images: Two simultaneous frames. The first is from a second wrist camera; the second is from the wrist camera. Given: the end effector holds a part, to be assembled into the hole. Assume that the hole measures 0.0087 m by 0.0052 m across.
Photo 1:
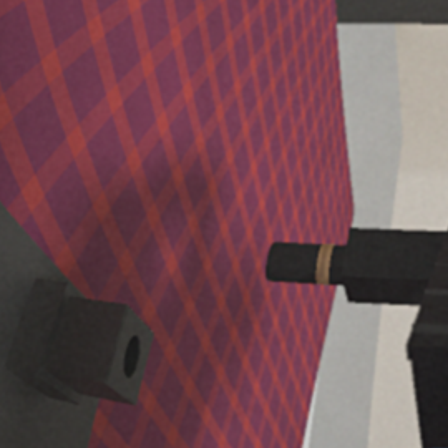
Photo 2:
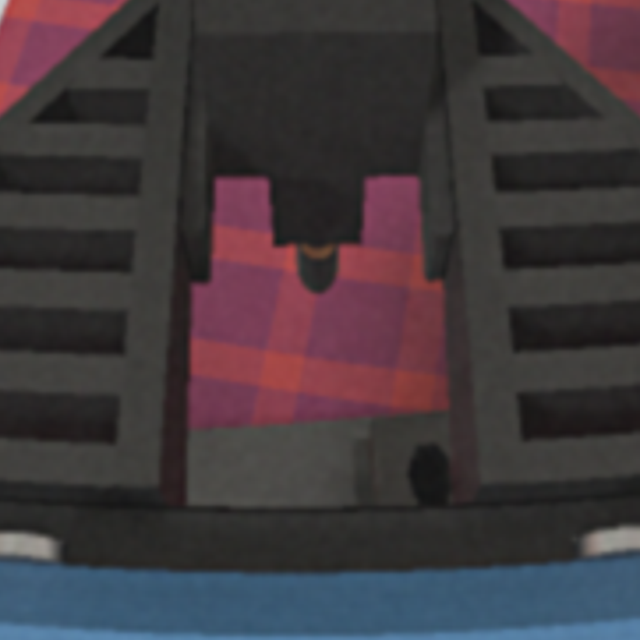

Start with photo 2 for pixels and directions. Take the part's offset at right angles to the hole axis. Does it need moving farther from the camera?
No.
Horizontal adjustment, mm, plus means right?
15.0 mm
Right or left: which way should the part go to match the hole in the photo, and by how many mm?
Right, 15.0 mm
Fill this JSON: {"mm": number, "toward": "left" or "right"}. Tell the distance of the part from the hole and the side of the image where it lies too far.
{"mm": 15.0, "toward": "left"}
